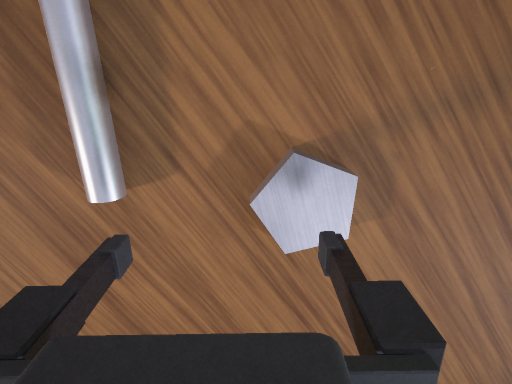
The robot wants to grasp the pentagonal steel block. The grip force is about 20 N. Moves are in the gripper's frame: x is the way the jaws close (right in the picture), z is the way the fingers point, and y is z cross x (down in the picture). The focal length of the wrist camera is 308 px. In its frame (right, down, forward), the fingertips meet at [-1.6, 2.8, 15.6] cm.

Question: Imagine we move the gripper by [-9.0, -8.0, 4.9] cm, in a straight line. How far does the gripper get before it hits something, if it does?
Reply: All the way

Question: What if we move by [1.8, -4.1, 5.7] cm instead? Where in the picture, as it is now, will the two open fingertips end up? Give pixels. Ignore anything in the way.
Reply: [183, 145] and [332, 142]
